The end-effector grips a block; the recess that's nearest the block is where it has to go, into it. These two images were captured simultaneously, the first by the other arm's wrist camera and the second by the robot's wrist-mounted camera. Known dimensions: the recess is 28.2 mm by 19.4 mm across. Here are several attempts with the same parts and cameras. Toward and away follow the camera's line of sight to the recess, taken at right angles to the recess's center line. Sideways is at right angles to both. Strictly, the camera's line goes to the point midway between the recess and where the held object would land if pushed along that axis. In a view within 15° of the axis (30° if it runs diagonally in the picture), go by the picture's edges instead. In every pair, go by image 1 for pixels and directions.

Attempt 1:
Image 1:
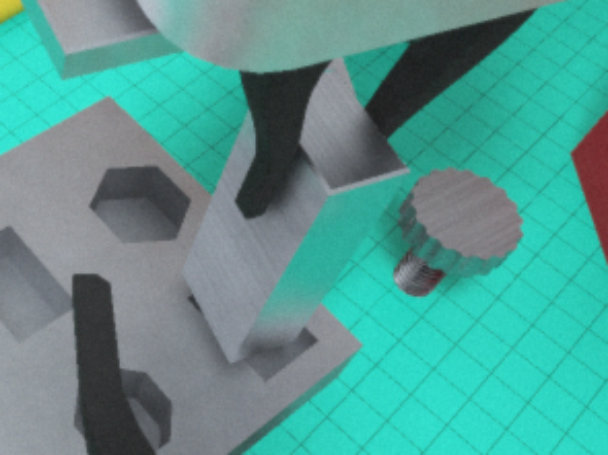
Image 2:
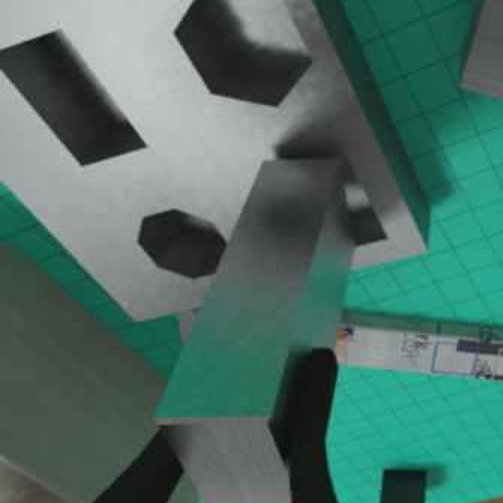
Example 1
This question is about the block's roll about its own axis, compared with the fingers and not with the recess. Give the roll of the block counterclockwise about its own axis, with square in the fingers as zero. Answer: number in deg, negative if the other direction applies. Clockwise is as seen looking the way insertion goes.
0

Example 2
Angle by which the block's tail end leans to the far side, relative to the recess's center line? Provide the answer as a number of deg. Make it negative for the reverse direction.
0

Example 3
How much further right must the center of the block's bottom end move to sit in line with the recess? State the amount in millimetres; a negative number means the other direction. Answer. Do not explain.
5

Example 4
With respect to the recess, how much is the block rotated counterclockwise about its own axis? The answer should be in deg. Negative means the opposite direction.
-16
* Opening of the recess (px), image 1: [252, 319]
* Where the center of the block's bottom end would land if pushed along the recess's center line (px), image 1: [232, 313]
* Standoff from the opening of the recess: 3 mm

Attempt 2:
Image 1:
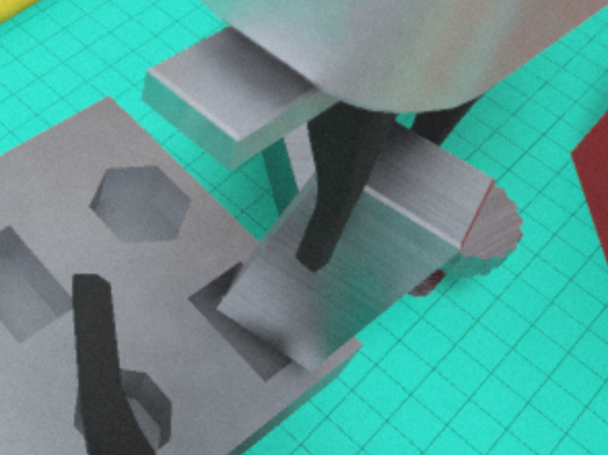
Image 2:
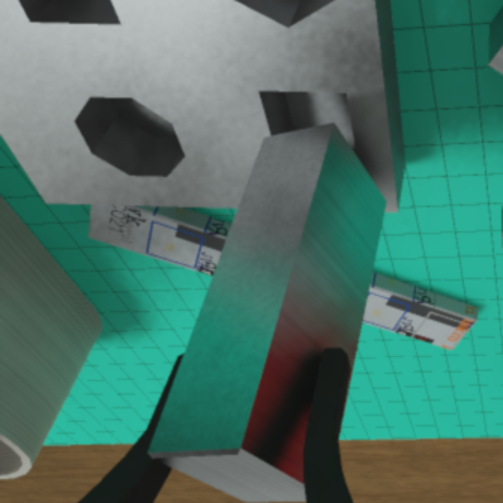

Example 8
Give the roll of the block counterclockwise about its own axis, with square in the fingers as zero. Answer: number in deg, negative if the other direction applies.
18

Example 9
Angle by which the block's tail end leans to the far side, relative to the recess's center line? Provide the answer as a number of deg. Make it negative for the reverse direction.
-5

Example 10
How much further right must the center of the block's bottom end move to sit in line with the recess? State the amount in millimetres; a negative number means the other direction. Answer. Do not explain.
-5

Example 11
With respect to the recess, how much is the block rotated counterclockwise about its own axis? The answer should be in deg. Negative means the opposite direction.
19
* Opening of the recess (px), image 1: [252, 319]
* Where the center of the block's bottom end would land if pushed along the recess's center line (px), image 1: [273, 321]
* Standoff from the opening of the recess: 5 mm

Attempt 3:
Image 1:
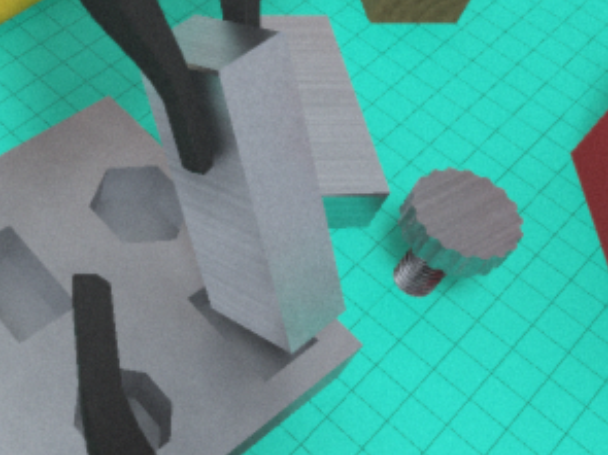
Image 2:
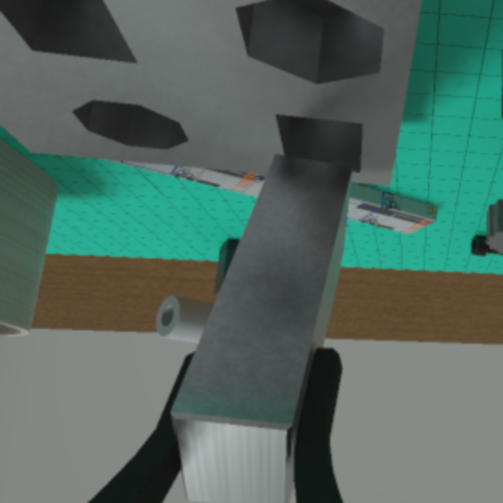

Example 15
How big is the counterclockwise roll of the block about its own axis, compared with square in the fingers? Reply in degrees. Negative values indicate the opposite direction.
-13

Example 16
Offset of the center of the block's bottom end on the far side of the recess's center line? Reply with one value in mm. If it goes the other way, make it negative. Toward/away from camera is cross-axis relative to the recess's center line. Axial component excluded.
-3

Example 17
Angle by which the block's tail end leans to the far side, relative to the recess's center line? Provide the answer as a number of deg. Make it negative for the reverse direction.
7

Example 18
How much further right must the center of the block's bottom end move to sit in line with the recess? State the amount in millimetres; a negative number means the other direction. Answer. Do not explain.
-4

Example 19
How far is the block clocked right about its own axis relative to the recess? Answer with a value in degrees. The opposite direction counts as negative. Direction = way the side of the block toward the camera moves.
-1
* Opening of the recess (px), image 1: [252, 319]
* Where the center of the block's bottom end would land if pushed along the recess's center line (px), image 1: [262, 336]
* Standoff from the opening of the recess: 13 mm

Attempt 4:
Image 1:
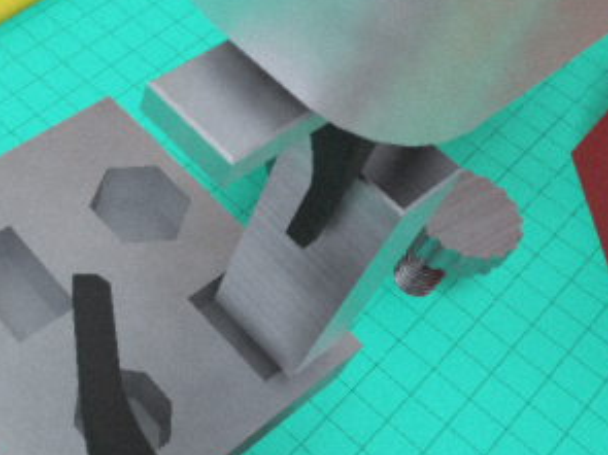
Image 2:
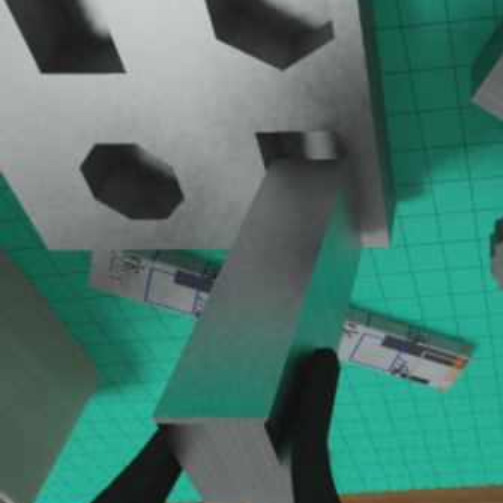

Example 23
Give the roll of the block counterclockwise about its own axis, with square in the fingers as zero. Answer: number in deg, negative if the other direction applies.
0

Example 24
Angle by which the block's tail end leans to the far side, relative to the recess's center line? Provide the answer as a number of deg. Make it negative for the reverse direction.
-1

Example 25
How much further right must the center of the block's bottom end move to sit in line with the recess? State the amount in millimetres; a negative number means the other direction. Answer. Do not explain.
-5

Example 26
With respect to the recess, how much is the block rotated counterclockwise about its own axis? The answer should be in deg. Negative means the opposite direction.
0
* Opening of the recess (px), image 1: [252, 319]
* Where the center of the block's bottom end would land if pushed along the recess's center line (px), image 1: [272, 325]
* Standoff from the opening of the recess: 3 mm

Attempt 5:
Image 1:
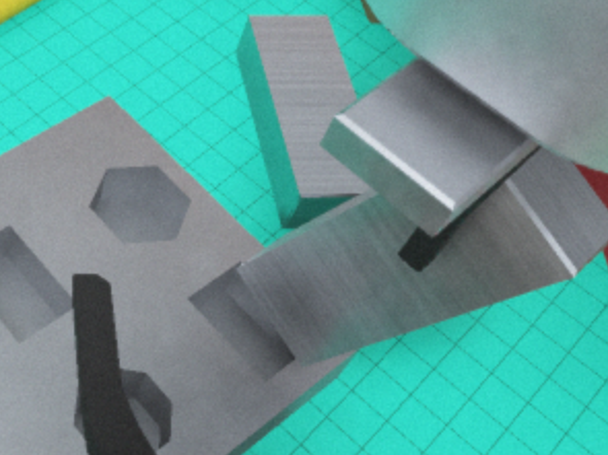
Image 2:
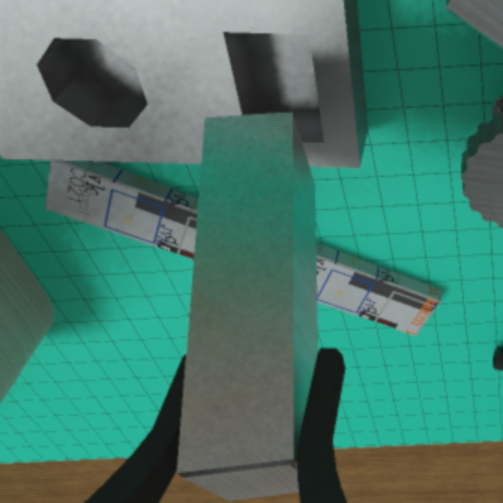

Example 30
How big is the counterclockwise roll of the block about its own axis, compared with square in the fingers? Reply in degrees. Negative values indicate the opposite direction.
-3

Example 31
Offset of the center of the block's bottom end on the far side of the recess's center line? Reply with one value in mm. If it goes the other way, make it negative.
-2

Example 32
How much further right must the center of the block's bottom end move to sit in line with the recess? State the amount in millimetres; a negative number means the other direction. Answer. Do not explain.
-6

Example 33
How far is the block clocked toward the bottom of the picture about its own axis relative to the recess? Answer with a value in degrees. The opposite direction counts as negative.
1
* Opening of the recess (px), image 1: [252, 319]
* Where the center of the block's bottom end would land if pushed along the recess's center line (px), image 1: [269, 335]
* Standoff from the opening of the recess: 18 mm

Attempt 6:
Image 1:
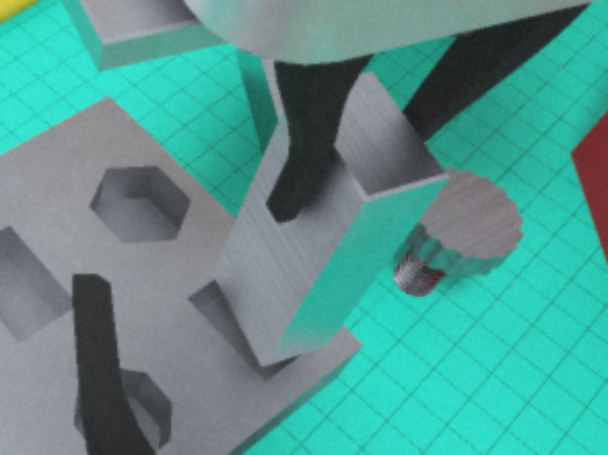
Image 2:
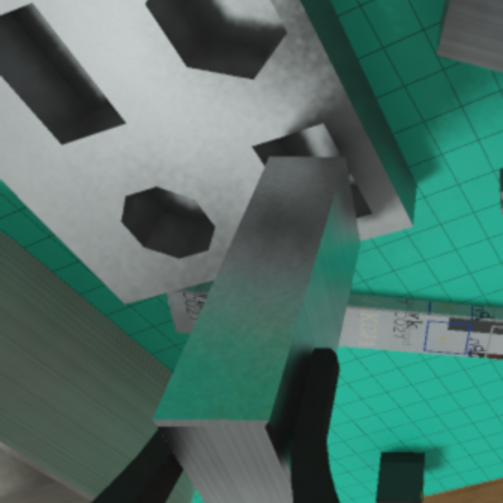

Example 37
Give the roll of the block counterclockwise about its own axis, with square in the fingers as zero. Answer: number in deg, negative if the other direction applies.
0

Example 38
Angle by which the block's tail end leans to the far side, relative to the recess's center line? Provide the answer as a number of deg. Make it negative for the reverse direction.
-2

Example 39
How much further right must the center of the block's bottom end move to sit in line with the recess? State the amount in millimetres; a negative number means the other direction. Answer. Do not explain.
-2

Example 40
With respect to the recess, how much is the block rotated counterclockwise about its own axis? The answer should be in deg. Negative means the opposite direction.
-17
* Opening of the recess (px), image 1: [252, 319]
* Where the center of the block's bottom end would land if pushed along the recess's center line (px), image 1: [260, 322]
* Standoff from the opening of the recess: 6 mm
